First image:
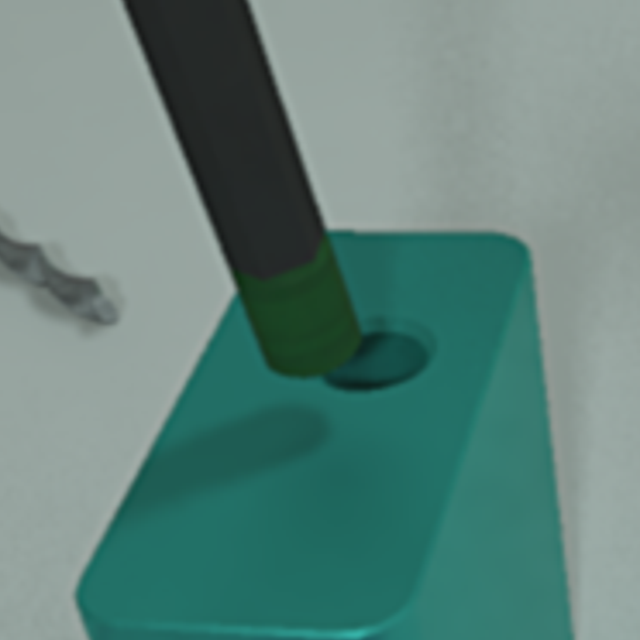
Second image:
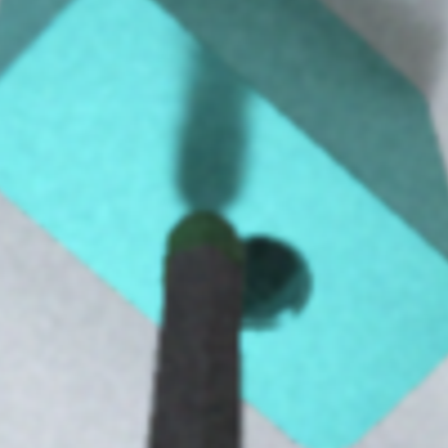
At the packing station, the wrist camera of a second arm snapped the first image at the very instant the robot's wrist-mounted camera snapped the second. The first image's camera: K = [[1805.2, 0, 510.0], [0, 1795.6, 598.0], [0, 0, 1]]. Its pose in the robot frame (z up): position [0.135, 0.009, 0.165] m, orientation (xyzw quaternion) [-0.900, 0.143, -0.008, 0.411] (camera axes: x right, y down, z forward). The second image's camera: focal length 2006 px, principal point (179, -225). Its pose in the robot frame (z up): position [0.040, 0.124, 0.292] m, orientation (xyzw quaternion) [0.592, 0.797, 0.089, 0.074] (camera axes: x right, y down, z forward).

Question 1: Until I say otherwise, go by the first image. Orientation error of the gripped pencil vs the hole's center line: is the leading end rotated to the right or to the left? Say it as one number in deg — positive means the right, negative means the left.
7
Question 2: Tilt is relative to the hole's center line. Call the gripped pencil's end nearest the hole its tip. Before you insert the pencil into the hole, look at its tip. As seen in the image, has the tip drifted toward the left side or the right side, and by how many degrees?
The right side, 7 degrees
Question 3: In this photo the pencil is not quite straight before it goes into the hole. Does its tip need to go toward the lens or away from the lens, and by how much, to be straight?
Toward the lens, 4°
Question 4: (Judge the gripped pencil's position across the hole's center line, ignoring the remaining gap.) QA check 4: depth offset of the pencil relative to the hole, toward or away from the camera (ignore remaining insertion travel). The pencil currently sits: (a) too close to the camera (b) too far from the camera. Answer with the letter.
a
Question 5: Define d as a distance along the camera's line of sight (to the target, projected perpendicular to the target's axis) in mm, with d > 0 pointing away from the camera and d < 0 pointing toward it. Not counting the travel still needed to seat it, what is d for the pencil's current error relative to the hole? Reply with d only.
-9.7
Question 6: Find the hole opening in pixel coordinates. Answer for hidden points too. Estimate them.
(371, 353)
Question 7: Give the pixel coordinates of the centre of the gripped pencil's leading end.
(315, 352)
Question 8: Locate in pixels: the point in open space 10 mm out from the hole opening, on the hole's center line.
(356, 269)
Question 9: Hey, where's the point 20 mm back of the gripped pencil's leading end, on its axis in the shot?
(251, 178)
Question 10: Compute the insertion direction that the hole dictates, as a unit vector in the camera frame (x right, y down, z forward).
[0.10, 0.74, 0.66]
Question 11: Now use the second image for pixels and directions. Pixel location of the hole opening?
(259, 283)
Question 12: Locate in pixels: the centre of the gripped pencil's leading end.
(203, 246)
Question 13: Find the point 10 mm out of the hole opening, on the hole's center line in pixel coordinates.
(261, 322)
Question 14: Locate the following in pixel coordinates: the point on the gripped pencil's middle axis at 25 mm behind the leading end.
(199, 323)
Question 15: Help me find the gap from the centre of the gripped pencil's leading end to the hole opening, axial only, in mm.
7.5 mm
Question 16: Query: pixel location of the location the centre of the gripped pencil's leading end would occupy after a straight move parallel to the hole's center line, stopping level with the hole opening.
(203, 219)
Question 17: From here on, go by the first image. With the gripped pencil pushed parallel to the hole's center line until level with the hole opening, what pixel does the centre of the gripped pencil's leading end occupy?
(328, 416)
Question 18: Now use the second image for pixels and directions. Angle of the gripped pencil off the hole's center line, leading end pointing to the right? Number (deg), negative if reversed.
1
